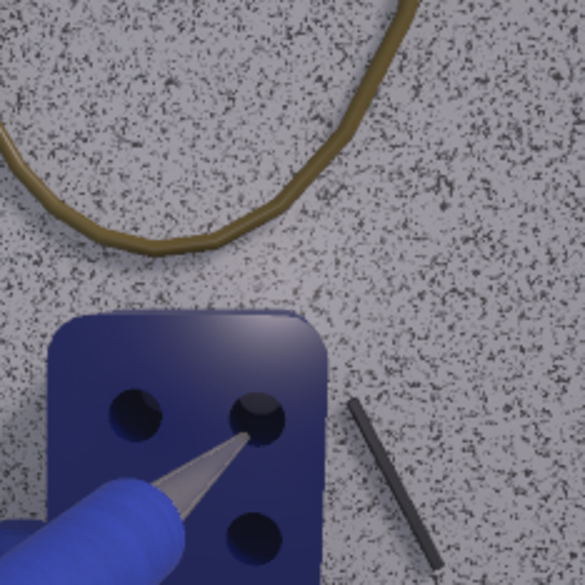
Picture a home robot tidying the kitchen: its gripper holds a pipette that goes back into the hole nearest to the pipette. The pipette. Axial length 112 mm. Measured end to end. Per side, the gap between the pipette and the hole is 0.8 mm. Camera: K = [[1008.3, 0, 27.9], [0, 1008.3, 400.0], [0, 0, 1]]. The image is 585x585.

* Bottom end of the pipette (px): [244, 436]
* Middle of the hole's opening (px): [257, 419]
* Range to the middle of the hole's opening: 20.7 cm
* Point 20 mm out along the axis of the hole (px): [254, 433]
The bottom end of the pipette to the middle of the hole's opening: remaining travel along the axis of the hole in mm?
Can't tell exactly from nearly end-on: roughly 4 to 26 mm. A side view would settle it.
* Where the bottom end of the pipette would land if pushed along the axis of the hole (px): [245, 431]
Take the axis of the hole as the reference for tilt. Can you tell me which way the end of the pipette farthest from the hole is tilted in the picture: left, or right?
Left
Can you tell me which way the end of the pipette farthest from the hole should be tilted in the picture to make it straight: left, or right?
Right
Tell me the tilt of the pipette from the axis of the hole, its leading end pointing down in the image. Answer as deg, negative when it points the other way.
-7
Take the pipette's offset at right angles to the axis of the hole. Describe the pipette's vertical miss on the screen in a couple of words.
Too far down
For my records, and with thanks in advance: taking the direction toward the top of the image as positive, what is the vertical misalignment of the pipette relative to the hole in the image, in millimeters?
-2 mm
